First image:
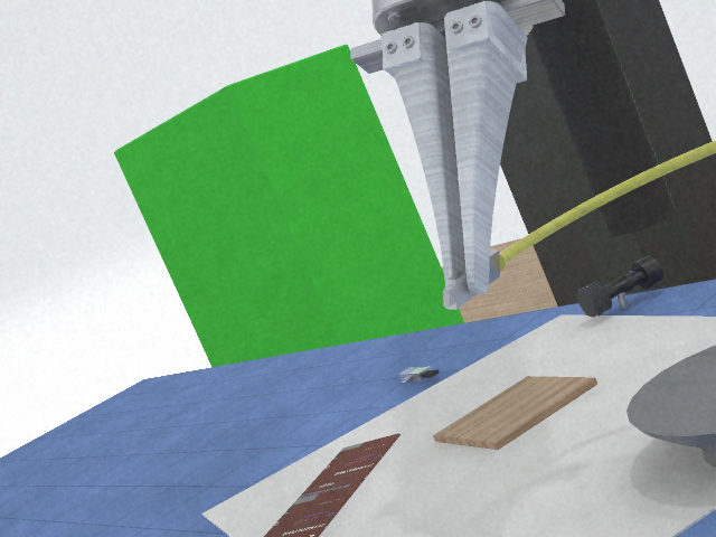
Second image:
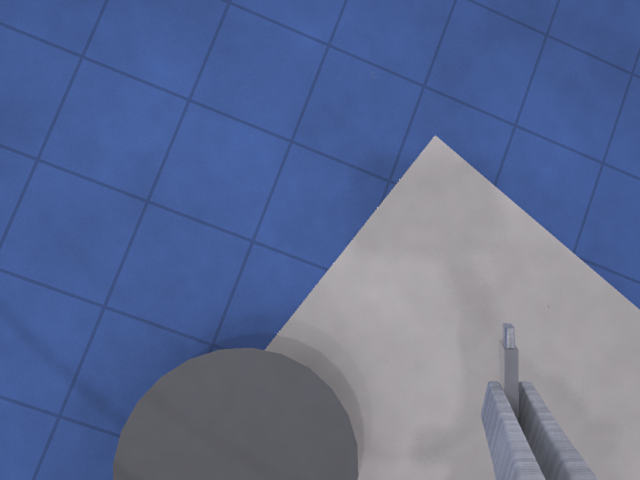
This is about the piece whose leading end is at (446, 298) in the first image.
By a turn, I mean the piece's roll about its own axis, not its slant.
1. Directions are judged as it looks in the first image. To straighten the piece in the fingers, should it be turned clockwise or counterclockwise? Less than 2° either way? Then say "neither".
counterclockwise
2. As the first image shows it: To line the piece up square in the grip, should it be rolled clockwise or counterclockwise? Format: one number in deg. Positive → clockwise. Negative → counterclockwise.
-13
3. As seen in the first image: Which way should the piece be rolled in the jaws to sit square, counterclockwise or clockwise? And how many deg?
counterclockwise, 13°
